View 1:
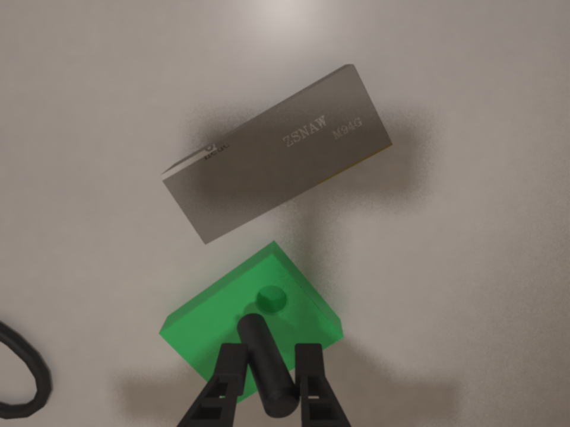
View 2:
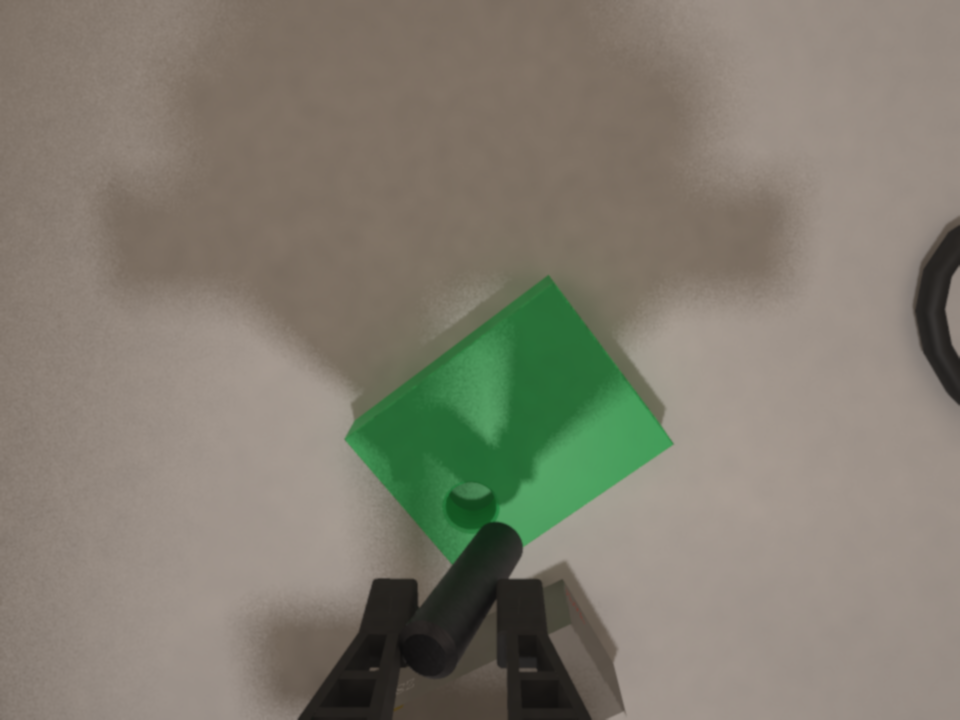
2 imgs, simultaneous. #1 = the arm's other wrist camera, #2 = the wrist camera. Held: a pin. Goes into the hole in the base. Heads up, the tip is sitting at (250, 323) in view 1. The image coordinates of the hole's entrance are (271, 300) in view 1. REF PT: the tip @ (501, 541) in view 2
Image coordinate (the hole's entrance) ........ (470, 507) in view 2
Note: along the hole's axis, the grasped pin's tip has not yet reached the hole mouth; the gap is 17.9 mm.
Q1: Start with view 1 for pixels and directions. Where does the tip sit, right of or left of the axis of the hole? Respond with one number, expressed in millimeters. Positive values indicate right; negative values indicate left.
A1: -8
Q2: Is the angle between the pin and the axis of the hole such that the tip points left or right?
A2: left
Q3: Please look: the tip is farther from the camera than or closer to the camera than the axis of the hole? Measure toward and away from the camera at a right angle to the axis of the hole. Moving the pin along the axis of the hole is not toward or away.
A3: farther
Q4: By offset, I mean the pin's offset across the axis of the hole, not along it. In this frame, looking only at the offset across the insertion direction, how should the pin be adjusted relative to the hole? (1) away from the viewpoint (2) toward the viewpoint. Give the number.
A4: 2
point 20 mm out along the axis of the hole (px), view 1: (269, 326)
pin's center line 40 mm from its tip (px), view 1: (278, 394)
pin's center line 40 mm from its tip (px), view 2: (435, 638)
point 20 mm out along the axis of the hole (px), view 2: (468, 545)
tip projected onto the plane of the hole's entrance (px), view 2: (500, 507)
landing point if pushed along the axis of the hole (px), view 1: (254, 300)
